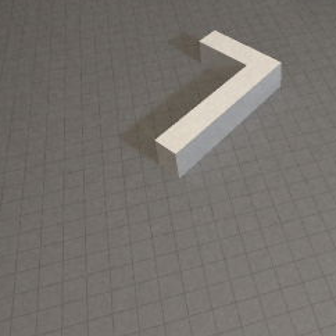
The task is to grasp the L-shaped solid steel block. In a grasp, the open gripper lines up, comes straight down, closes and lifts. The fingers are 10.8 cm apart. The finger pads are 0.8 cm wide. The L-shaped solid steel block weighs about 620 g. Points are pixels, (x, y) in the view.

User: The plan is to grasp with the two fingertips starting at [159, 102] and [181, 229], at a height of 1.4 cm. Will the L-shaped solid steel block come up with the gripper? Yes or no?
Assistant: No
